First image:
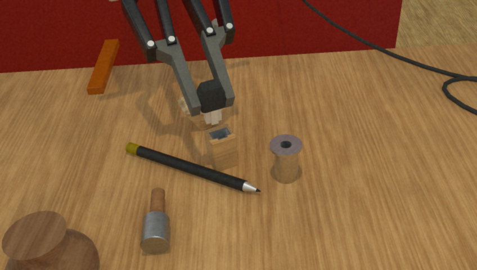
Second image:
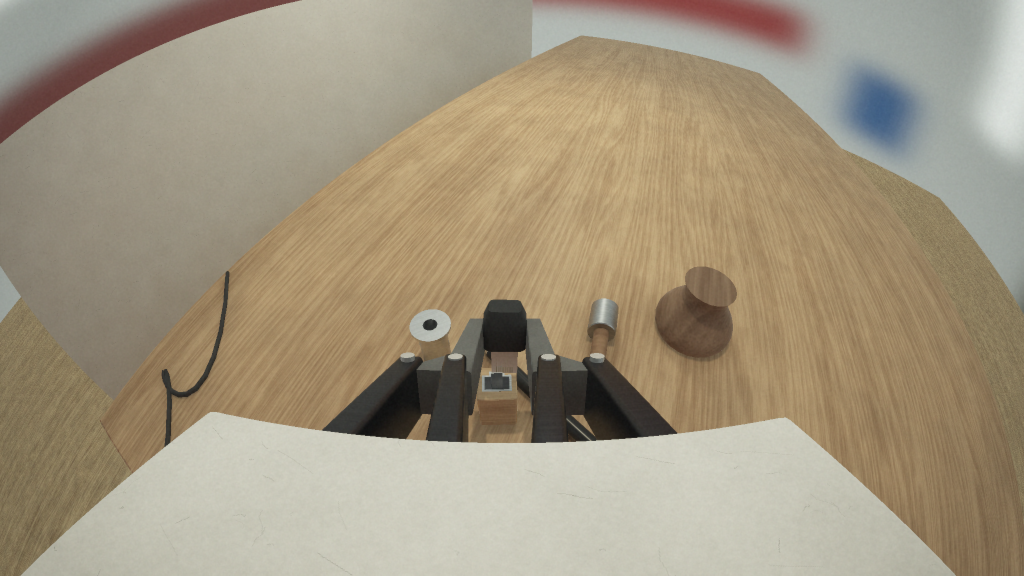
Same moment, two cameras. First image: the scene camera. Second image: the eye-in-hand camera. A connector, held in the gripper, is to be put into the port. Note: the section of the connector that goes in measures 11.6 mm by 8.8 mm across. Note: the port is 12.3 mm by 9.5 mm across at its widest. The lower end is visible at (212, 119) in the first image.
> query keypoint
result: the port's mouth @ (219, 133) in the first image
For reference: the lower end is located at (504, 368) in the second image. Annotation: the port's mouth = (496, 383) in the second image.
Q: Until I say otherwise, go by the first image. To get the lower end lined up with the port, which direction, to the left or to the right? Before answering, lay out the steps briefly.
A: Lower end at (212, 119), port at (219, 133)
Gap along the axis ≈ 14.3 mm
Pushed straight in, it lands at (214, 134)
Its miss has a component of 5.3 px to the left
Scale that way ≈ 1.34 px/mm
Offset = 5.3 / 1.34 = 4.0 mm
=> right
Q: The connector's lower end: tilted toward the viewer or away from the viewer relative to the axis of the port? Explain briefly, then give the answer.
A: If it were straight, the connector would be seen about 54° from end-on
It's seen about 41° from end-on
Its top leans 54 - 41 = 13° toward the viewer, so its lower end points away from the viewer
=> away
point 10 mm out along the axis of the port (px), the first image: (218, 122)
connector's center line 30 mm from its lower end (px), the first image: (210, 89)
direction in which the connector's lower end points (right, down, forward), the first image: [0.01, 0.63, 0.77]
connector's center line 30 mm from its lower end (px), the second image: (505, 315)
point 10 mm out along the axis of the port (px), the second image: (496, 372)
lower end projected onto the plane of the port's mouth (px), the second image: (504, 384)
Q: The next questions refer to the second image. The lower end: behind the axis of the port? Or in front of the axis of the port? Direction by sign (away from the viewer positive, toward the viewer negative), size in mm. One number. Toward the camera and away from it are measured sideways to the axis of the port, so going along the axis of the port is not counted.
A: -0.8
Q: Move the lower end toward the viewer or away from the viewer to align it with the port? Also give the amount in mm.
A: away, 0.8 mm
